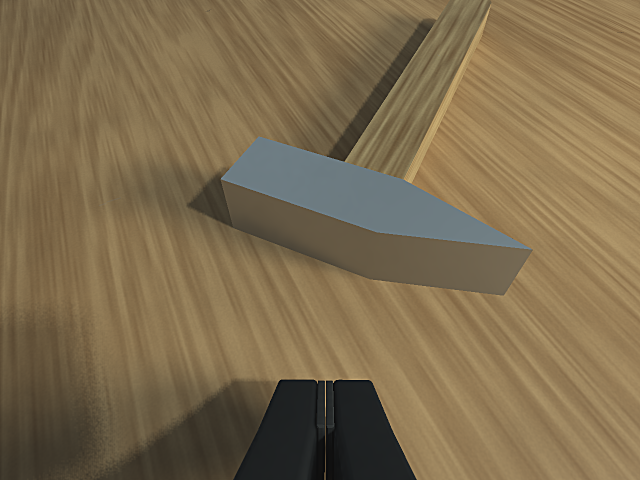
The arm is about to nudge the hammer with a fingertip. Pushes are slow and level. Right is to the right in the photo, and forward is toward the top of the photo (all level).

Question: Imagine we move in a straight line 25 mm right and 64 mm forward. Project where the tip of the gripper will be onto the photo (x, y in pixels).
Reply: (396, 218)

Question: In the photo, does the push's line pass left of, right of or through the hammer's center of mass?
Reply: Right of it

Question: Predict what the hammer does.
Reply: It slides, and turns counterclockwise by about 25° (seen from above).
